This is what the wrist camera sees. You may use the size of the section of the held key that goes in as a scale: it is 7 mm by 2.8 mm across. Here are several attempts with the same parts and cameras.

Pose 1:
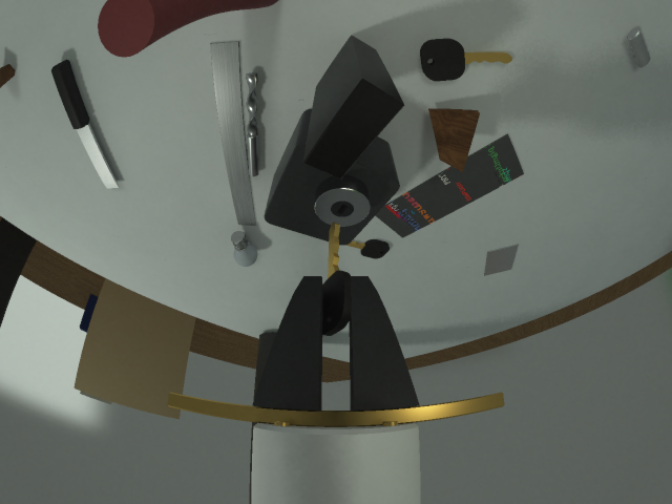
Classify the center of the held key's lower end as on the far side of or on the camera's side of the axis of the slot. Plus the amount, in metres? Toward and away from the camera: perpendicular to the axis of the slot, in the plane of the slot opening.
camera's side, 0.004 m
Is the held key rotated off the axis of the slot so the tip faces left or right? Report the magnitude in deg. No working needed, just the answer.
right, 0.3°
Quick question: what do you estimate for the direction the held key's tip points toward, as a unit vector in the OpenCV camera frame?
[0.01, -0.82, 0.58]

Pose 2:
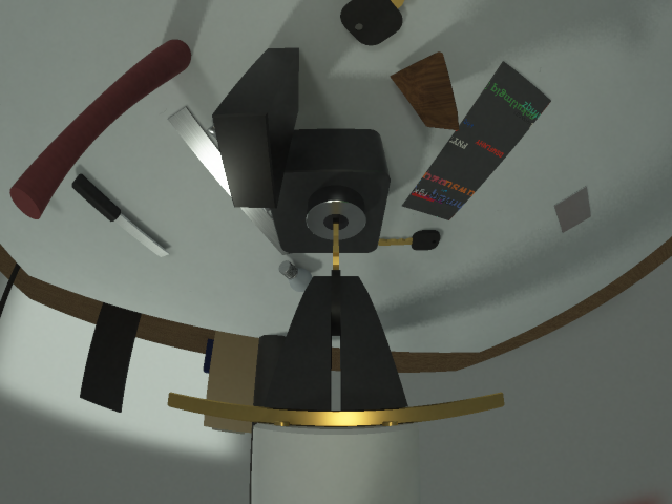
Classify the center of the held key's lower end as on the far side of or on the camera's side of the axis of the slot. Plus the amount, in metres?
0.000 m
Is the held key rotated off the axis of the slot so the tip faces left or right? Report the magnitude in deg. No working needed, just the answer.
0.0°
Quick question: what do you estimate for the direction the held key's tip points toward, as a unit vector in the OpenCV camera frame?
[0.00, -0.82, 0.57]

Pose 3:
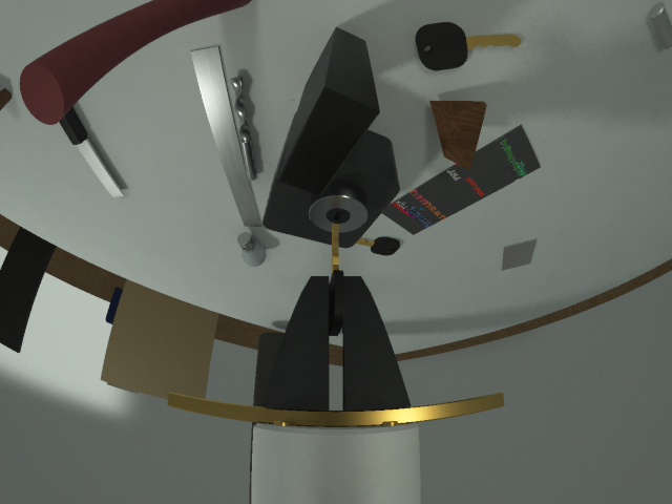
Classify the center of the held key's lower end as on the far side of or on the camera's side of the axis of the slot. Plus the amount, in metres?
0.000 m
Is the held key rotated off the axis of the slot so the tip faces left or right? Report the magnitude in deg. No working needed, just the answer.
left, 2.0°
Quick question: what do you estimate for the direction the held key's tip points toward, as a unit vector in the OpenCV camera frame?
[0.00, -0.82, 0.57]
